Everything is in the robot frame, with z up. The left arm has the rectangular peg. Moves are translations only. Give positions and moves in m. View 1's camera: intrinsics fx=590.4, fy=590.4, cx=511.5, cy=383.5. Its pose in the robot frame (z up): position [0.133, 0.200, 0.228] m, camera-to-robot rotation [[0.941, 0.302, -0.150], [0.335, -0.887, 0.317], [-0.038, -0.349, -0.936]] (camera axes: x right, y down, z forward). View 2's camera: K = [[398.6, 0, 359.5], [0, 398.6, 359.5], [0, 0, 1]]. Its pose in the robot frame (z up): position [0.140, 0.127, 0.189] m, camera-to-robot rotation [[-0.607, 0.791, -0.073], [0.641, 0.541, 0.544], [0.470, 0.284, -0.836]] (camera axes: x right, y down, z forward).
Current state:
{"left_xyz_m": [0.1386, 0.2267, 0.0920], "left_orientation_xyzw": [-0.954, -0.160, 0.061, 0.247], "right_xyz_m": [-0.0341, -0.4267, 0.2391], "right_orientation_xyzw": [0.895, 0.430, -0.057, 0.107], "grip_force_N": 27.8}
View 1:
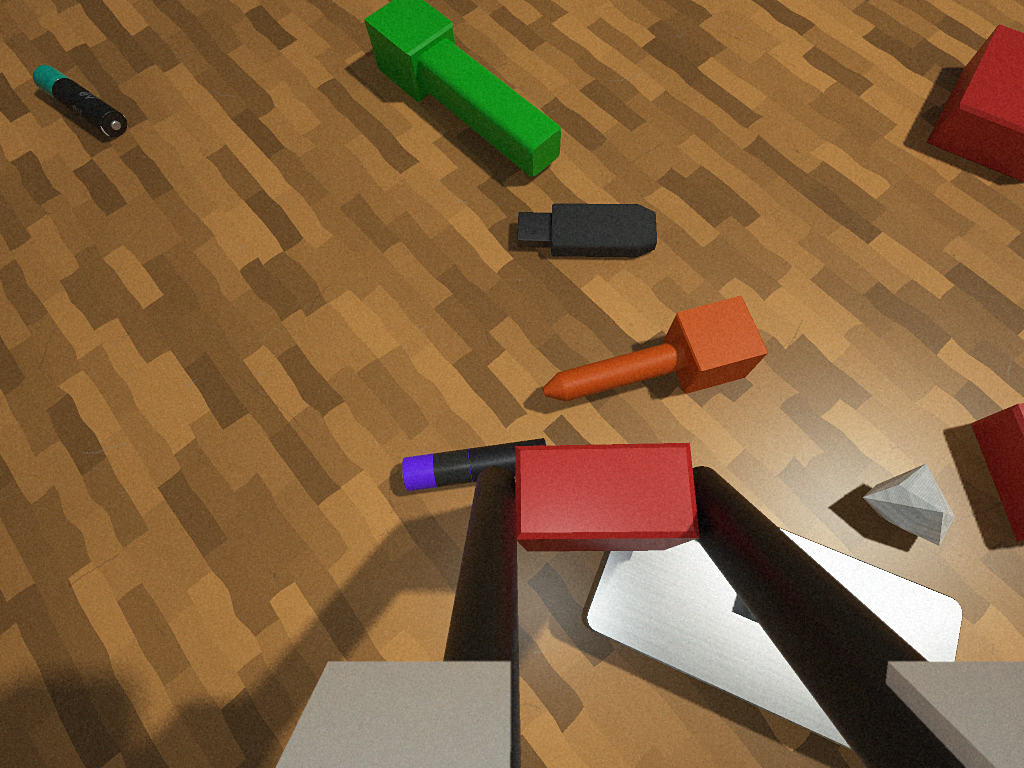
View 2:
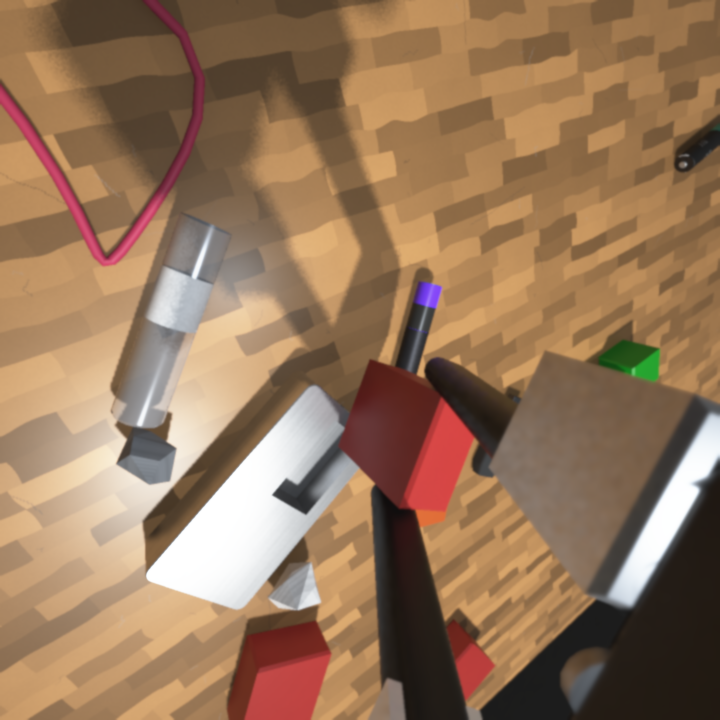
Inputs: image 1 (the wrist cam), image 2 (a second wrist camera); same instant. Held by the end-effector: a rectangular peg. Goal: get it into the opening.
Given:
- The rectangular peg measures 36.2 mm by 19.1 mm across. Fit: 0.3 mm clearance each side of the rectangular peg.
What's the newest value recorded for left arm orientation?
[-0.954, -0.160, 0.061, 0.247]
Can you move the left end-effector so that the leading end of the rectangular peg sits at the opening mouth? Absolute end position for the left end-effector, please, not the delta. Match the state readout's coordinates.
[0.1705, 0.2256, 0.0910]
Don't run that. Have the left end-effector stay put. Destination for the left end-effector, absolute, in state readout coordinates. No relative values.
[0.1386, 0.2267, 0.0920]
